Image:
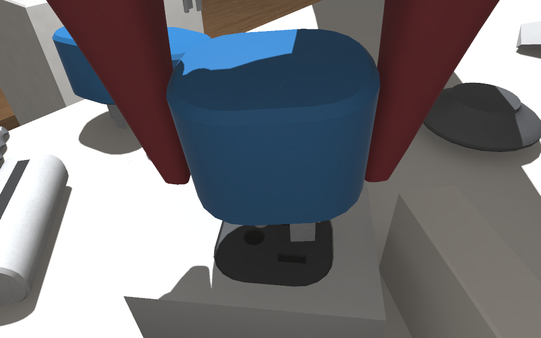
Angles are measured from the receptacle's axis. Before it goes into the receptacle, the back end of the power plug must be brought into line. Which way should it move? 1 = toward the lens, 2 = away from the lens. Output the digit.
2
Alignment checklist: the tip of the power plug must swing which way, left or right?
left
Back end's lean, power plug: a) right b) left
b
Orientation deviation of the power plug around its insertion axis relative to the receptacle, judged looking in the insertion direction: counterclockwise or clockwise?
counterclockwise
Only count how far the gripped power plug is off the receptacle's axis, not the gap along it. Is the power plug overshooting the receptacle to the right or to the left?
right
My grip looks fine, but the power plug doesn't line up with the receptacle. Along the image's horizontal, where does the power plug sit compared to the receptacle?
To the right of it.
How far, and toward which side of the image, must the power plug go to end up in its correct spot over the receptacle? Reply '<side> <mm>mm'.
left 2.1mm
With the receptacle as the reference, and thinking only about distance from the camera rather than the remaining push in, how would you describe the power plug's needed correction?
Closer to the camera
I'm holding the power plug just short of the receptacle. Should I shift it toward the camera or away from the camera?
I should shift it toward the camera.
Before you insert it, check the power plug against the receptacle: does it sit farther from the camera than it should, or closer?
Farther
